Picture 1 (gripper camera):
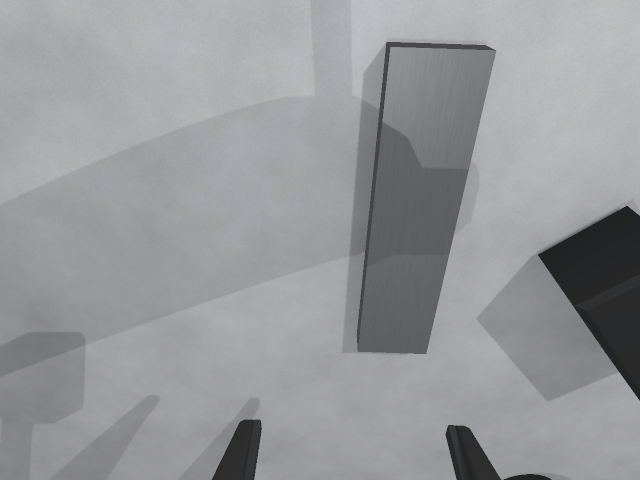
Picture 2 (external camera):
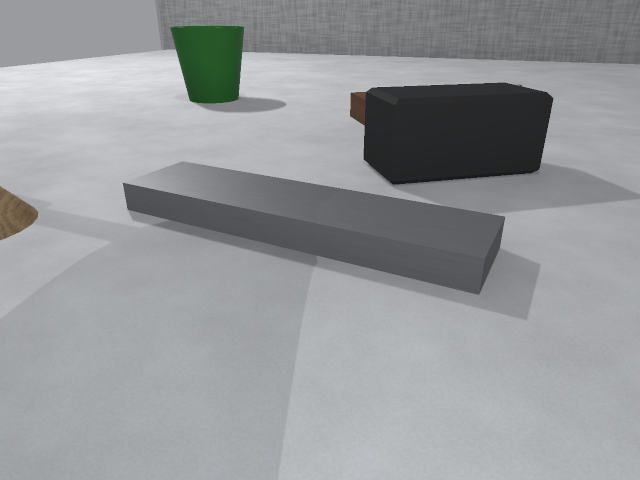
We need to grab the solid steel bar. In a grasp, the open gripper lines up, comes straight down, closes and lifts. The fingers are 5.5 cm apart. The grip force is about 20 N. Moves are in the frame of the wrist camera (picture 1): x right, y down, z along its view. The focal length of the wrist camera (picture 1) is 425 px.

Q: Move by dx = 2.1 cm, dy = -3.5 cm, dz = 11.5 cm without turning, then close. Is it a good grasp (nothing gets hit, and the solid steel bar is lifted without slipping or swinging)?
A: No.
